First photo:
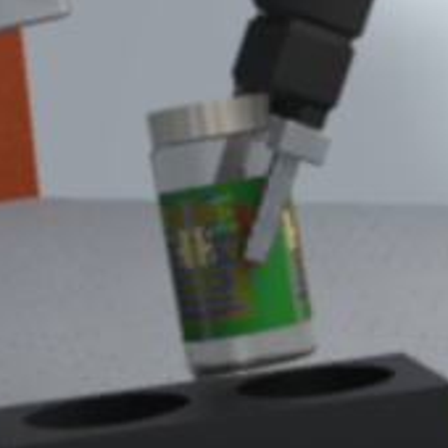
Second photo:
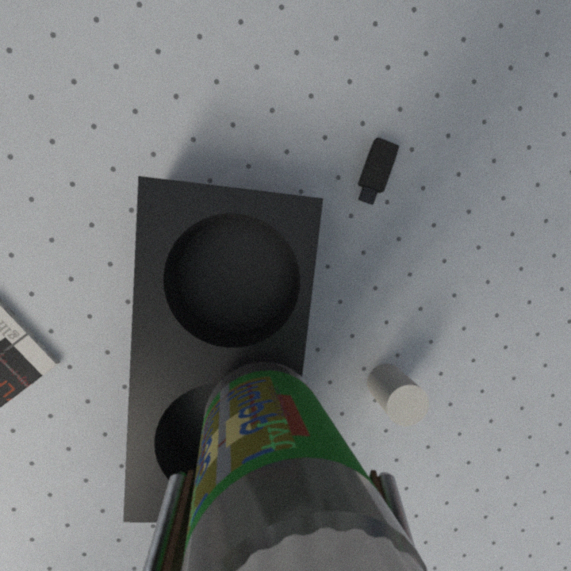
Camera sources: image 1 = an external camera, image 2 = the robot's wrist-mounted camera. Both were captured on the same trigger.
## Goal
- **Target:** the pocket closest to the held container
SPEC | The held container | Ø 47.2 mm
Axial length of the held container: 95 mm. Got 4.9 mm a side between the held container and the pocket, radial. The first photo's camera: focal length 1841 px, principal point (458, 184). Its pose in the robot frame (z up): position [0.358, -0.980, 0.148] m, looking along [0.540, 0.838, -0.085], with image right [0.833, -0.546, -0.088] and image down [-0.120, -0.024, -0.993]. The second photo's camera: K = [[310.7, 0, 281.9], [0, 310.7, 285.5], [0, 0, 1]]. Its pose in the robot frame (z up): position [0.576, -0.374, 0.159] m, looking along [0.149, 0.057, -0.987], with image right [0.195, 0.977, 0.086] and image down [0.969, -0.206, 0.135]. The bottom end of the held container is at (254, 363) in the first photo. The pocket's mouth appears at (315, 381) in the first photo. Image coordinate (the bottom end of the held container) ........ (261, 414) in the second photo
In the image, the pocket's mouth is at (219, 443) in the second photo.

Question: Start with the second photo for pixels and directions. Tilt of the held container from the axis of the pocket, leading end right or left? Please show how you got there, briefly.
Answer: Leading end at (261, 414)
50 mm back along its center line: (281, 504)
If it were straight, that would be at (264, 515)
The difference has a component of 16.0 px right
At about 3.7 px/mm, that's 16.0 / 3.7 = 4.3 mm
Its tail end leans asin(4.3 / 50) = 5° that way, so its leading end points left
Final answer: left
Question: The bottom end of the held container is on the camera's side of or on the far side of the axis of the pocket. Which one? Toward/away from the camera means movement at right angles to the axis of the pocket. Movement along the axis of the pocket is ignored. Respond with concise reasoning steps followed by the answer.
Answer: The second photo: leading end at (261, 414), pocket at (219, 443)
The first photo: leading end at (254, 363), pocket at (315, 381)
Let g be the gap along the axis, d the offset away from the second photo's camera, and s the offset to the right in the second photo
s ≈ 17.0 mm
In the second photo it looks -12.7 mm out along the axis: 0.57 g + 0.82 d - 0.08 s = -12.7
In the first photo it looks 8.5 mm out along the axis: 0.98 g + 0.03 d + 0.18 s = 8.5
Solving: g = 6.1 mm, d = -18.1 mm
Final answer: camera's side
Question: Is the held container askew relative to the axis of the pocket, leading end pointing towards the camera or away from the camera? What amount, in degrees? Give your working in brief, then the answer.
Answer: Leading end at (261, 414)
50 mm back along its center line: (281, 504)
If it were straight, that would be at (264, 515)
The difference has a component of 10.4 px towards the camera
At about 3.35 px/mm, that's 10.4 / 3.35 = 3.1 mm
Its tail end leans asin(3.1 / 50) = 4° that way, so its leading end points away from the camera
Final answer: away, 4 degrees
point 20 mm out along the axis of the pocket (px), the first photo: (309, 325)
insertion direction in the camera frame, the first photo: [0.09, 0.99, 0.09]
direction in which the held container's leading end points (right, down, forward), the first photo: [0.17, 0.99, 0.02]
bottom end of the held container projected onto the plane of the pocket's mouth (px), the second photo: (260, 406)
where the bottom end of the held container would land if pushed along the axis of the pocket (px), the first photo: (255, 380)
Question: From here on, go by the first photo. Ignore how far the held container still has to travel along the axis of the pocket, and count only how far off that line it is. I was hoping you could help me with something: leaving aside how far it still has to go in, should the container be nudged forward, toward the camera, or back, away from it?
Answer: forward
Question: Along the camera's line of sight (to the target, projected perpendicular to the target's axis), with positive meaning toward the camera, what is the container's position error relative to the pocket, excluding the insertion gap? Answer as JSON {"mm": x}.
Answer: {"mm": -13.5}
